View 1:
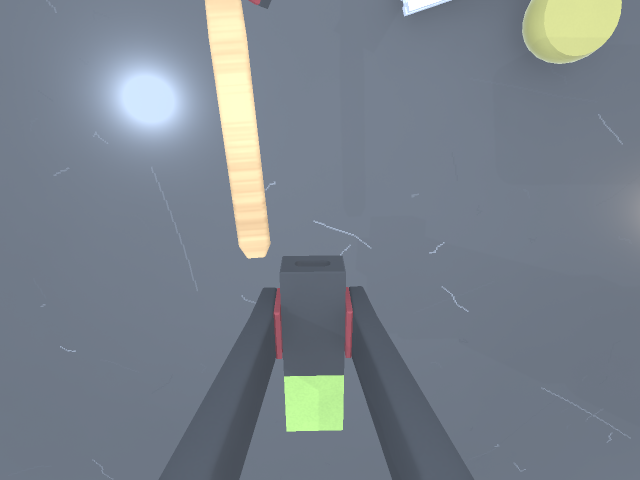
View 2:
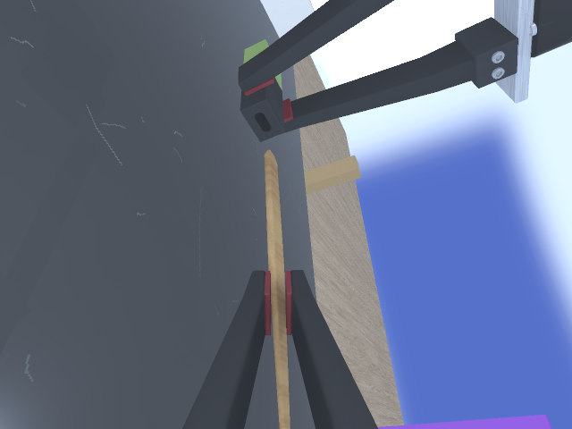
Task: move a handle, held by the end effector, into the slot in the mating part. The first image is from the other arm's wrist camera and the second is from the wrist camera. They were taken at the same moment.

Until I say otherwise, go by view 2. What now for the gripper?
Swing the handle's rear end 3° towards the camera, pivoting on its leading end. Shift the handle 3.3 mm left and 17.8 mm towards the camera. Then push it straight in.
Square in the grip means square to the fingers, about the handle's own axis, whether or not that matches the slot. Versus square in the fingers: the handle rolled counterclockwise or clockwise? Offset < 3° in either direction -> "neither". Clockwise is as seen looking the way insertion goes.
counterclockwise
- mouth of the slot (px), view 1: (312, 263)
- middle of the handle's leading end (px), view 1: (256, 256)
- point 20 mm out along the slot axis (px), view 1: (311, 198)
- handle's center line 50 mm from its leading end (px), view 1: (233, 83)
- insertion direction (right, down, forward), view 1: [0.01, 0.94, 0.35]
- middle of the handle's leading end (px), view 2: (270, 153)
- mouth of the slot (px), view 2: (263, 122)
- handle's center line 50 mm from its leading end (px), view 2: (275, 240)
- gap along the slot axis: 0.3 mm
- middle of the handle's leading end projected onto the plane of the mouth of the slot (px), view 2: (270, 153)
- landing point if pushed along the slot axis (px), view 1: (256, 257)
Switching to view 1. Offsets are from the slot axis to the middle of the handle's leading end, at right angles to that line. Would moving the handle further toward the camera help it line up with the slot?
Yes
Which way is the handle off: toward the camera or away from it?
Away from the camera, 6.3 mm.
